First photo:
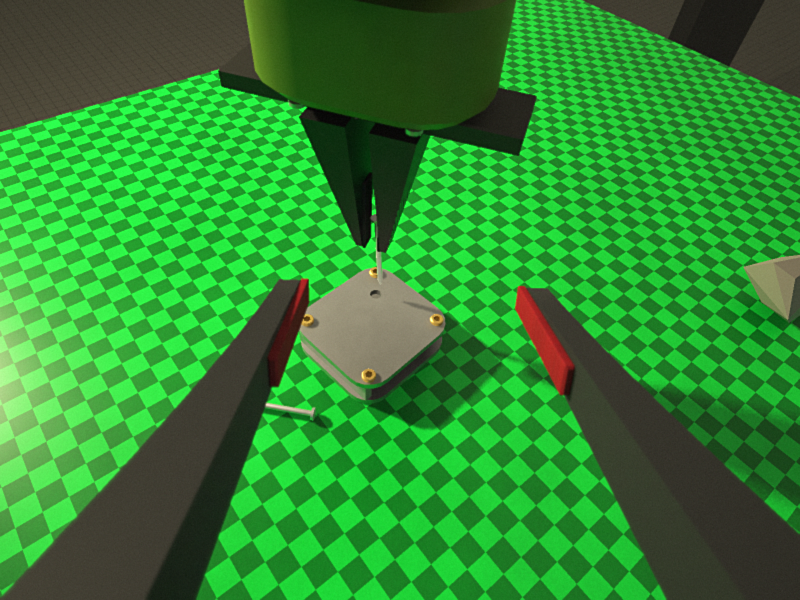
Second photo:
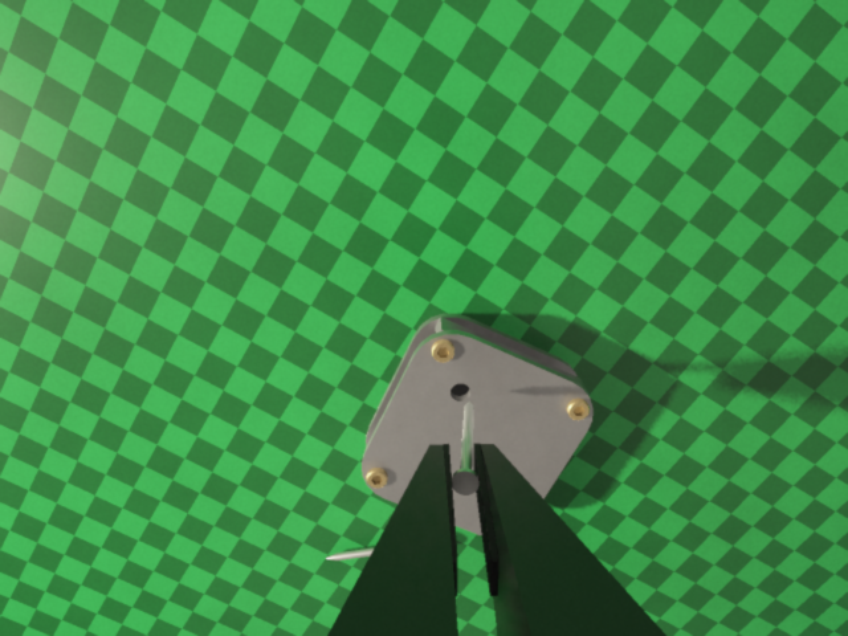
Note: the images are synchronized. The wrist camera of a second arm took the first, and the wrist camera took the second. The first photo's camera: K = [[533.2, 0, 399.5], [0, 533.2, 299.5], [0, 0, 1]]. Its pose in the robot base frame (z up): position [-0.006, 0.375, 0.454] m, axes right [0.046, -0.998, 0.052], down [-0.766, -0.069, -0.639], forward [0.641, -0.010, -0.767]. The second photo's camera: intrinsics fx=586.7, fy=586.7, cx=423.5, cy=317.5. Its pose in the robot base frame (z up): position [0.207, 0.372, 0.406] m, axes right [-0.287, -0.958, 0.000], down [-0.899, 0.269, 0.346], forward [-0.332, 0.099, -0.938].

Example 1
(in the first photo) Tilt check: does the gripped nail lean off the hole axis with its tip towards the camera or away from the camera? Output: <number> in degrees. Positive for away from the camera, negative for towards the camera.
-6
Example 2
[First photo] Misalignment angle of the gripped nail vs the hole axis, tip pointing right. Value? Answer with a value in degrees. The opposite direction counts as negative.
+4
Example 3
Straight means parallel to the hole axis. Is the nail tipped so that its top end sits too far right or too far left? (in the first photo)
left
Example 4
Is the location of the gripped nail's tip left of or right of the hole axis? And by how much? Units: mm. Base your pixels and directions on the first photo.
Right, 1.8 mm
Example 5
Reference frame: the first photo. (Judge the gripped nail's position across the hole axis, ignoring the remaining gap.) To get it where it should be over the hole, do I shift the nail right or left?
left
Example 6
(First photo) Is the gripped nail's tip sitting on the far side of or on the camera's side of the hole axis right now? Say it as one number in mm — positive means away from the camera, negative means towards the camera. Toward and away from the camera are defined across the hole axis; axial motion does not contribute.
0.0
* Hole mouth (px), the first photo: [375, 294]
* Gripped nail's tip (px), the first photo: [380, 285]
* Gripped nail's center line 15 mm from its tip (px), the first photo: [379, 257]
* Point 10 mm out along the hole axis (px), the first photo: [376, 278]
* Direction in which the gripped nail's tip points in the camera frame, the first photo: [0.01, 0.71, 0.70]
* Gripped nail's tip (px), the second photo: [469, 401]
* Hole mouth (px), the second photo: [460, 392]
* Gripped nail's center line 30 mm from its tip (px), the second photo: [465, 470]
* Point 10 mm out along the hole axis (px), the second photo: [463, 413]
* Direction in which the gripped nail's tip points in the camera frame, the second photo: [0.10, -0.28, 0.96]
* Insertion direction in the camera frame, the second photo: [0.00, -0.35, 0.94]
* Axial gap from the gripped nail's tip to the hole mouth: 6.0 mm
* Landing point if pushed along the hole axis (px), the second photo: [467, 390]
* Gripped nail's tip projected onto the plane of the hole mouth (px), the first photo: [380, 294]
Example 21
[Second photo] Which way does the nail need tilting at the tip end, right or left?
Left
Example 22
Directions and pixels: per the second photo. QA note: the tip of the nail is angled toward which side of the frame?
Right
